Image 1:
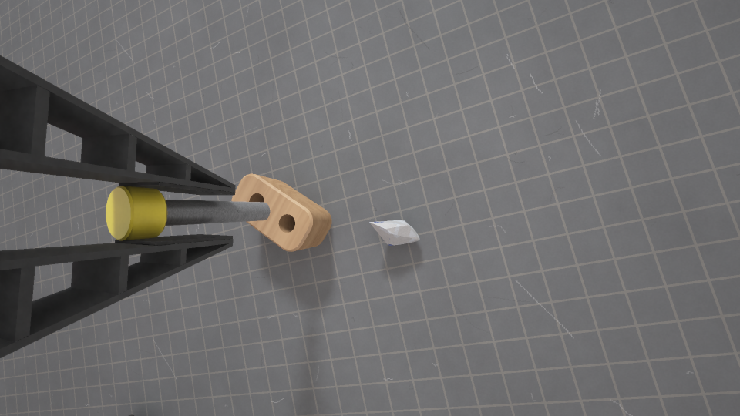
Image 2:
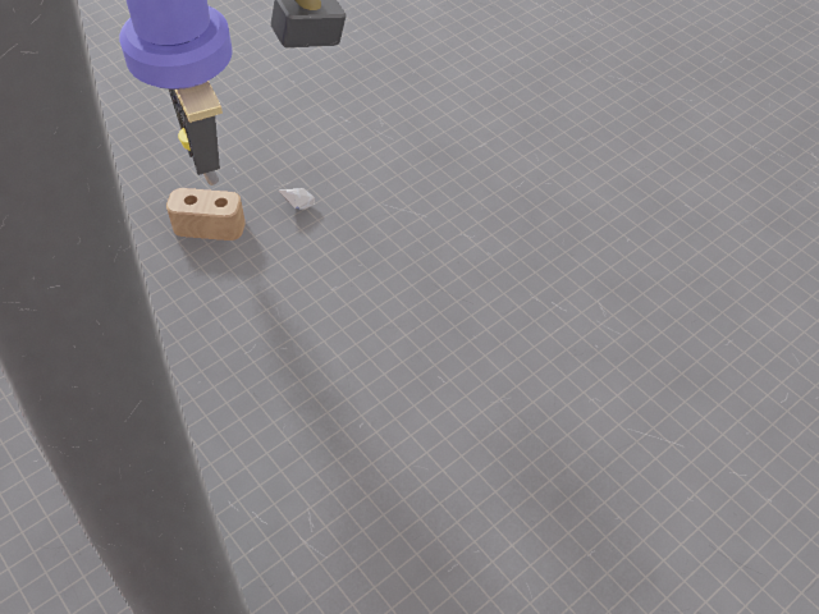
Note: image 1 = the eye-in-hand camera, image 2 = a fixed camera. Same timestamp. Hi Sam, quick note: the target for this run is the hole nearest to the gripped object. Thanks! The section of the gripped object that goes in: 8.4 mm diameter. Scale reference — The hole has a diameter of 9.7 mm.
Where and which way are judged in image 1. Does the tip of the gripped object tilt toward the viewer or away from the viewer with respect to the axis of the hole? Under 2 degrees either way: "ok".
Toward
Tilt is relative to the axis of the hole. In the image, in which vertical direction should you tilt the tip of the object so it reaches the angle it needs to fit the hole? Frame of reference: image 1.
Down
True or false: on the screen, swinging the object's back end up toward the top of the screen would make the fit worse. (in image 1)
False
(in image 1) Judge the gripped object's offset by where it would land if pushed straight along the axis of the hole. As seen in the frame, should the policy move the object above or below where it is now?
Below
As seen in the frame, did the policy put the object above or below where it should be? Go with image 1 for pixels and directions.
Above
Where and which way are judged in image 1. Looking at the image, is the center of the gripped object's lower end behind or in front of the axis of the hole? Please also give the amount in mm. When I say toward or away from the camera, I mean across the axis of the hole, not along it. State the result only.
1.1 mm behind
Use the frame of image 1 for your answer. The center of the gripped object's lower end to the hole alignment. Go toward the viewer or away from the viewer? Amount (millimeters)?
1.1 mm toward
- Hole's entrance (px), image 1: [286, 223]
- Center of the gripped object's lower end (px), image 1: [264, 211]
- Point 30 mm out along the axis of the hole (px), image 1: [244, 224]
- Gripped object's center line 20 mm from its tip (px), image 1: [222, 211]
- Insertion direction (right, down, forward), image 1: [0.25, 0.05, 0.97]
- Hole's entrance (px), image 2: [221, 202]
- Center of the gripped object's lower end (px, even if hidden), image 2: [213, 181]
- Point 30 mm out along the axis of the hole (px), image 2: [214, 172]
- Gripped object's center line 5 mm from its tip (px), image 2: [211, 176]
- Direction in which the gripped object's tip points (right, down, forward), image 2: [0.12, 0.50, 0.86]
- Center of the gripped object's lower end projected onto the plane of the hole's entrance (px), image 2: [217, 197]
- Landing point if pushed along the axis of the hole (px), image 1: [285, 212]
